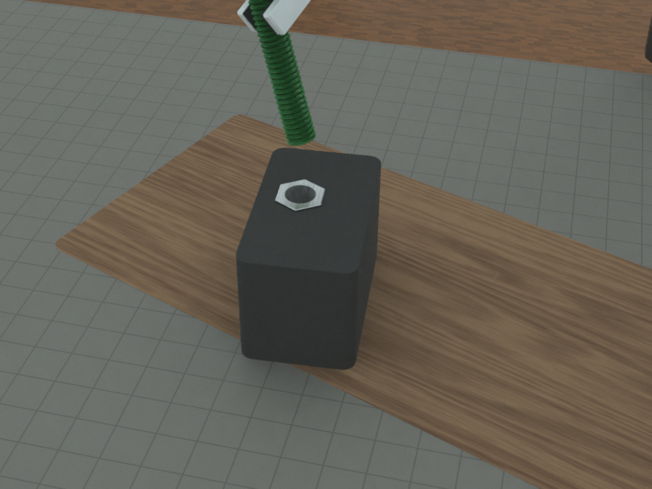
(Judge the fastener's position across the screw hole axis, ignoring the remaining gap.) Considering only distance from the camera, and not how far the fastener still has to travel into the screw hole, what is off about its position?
It is too far from the camera
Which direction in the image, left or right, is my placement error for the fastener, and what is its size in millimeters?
Right, 1 mm
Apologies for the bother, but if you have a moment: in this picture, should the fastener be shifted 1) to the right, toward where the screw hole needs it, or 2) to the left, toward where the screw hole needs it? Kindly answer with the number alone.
2
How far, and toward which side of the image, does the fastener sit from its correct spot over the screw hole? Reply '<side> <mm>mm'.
right 1mm
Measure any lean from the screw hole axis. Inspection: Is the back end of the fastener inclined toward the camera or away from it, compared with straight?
The back end is inclined 11° away from the camera.
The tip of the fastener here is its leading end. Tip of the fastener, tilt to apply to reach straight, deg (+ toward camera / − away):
-11°
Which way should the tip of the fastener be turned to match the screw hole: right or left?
Left
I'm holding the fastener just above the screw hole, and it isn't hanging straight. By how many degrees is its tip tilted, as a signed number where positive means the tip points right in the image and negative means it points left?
14°
